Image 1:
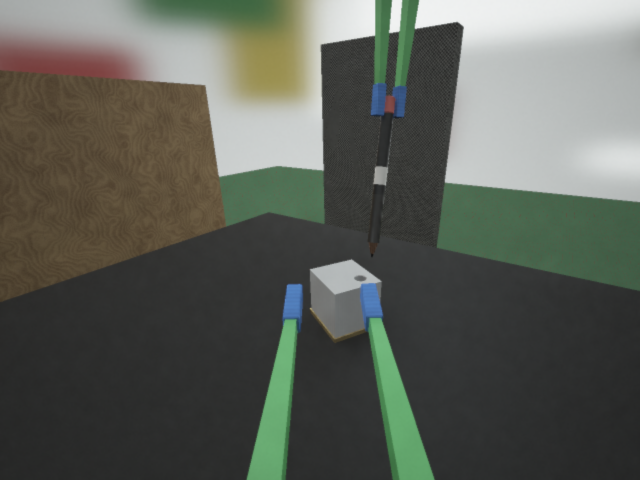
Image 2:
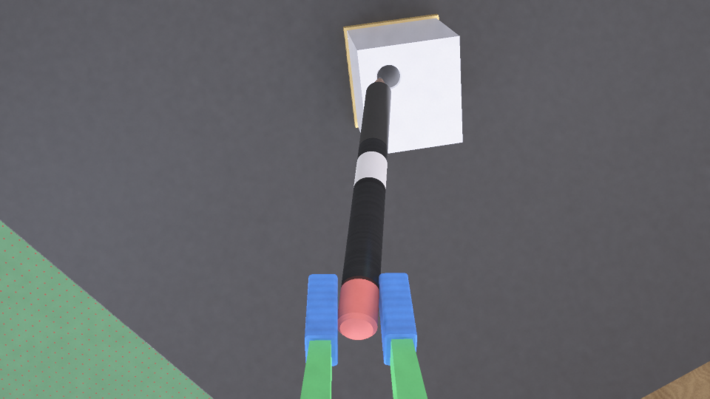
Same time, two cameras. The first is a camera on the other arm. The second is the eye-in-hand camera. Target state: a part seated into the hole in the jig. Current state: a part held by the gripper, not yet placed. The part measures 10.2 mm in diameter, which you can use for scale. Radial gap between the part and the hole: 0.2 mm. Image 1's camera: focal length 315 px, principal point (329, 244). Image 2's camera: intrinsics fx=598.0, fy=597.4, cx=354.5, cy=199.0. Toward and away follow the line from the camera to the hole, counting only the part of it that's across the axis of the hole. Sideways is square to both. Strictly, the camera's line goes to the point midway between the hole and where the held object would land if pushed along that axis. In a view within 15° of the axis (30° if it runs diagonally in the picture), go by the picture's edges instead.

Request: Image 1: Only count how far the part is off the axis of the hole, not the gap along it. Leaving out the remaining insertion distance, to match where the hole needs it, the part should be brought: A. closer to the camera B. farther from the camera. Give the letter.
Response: B
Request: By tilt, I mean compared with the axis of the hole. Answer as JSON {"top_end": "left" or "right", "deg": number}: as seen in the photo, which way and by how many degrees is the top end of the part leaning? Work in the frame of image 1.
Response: {"top_end": "right", "deg": 4}
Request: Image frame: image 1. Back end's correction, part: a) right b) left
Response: b
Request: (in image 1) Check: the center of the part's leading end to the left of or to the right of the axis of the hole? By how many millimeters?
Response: Right, 9.3 mm
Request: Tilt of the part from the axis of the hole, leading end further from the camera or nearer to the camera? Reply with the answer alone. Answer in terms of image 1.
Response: Nearer
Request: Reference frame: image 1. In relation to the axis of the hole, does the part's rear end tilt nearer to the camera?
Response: No
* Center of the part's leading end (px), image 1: (371, 257)
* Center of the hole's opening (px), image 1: (360, 278)
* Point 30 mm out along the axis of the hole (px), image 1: (361, 247)
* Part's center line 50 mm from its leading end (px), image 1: (378, 198)
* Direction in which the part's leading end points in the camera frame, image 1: [-0.09, 0.99, 0.12]
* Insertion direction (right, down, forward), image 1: [0.01, 0.92, 0.38]
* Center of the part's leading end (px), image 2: (380, 77)
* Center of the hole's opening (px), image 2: (388, 76)
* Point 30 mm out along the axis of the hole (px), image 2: (400, 96)
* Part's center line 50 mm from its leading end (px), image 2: (373, 144)
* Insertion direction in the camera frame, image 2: [-0.12, -0.45, 0.88]
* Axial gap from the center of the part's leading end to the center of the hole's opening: 21.7 mm
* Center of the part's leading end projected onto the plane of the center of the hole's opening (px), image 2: (372, 64)
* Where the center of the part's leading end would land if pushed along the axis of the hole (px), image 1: (370, 279)
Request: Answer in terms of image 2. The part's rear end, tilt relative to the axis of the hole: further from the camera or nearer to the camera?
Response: Further
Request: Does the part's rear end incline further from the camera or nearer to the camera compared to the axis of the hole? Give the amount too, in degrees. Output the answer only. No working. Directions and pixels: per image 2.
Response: Further, 5°
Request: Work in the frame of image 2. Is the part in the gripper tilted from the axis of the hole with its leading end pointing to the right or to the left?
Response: Right
